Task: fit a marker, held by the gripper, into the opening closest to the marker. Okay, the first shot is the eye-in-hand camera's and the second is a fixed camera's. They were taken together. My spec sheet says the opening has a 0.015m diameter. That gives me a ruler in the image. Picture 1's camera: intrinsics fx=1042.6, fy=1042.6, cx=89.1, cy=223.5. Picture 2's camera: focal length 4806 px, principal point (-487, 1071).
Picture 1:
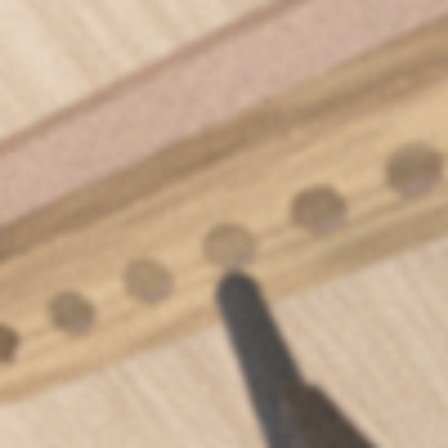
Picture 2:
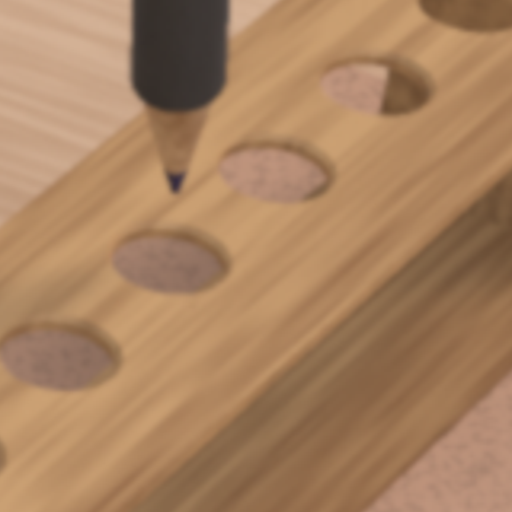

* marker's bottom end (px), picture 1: (226, 267)
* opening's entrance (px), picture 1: (230, 248)
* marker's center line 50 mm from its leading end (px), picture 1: (254, 334)
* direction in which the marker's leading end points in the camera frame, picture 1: [0.00, -0.27, 0.96]
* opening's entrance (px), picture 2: (169, 257)
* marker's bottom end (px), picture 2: (175, 191)
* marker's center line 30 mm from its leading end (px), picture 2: (179, 29)
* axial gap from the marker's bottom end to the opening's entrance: 9.5 mm
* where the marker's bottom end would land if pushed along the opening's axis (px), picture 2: (164, 251)
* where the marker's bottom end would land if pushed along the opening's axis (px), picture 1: (230, 252)

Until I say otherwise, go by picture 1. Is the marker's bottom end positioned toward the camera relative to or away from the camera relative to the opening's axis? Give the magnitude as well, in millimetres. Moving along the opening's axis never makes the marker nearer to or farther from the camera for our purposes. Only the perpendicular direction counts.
away, 1.4 mm

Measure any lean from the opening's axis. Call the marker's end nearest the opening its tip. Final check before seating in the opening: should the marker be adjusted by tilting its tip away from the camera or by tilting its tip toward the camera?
It should be adjusted by tilting its tip 12° toward the camera.

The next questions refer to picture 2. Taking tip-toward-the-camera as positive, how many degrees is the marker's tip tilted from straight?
-16 degrees

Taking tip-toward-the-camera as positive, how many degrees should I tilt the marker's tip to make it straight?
16 degrees
